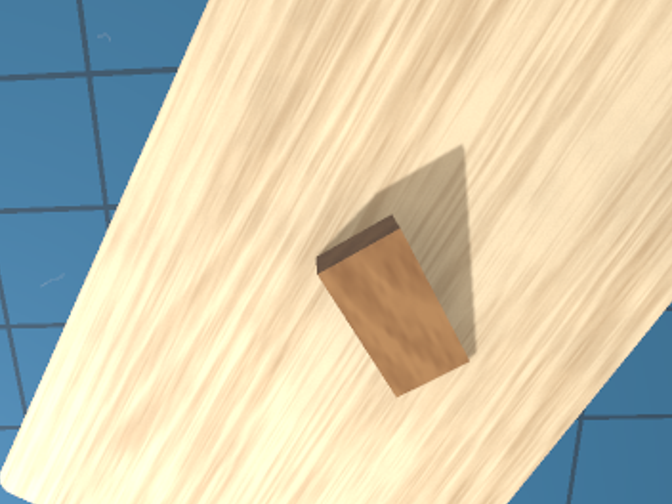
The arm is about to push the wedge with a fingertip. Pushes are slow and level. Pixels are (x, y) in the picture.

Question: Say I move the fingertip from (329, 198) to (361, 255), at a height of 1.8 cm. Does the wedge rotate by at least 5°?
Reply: No.
